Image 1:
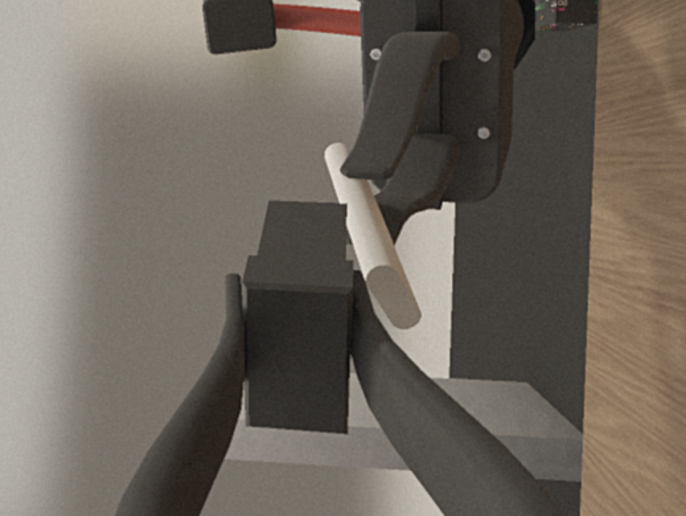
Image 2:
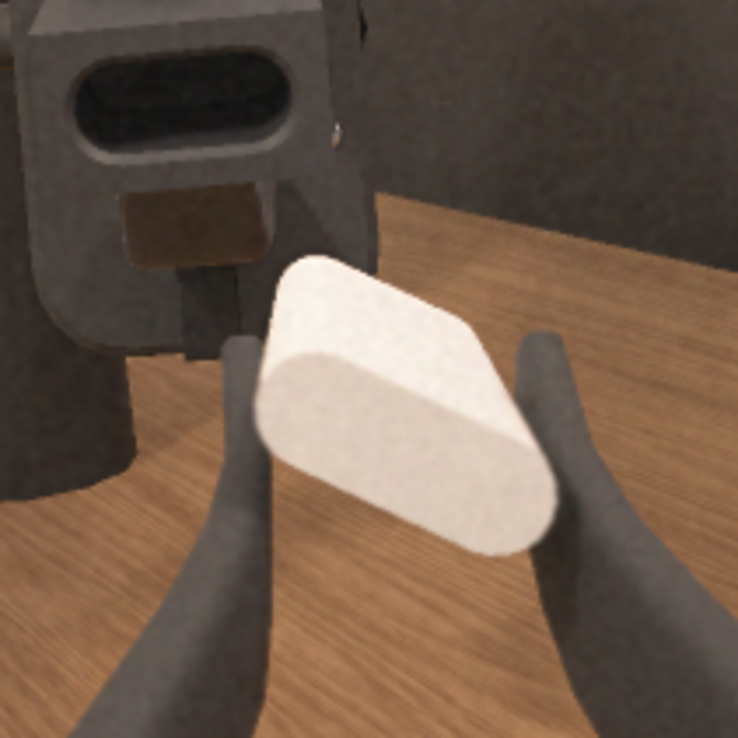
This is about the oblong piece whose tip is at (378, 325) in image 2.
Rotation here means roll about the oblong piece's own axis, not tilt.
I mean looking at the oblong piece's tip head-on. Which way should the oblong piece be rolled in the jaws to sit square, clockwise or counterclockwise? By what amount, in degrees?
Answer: clockwise, 26 deg
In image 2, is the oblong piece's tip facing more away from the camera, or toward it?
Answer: away
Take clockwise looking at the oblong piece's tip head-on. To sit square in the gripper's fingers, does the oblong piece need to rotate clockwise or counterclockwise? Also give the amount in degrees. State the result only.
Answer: clockwise, 26 deg
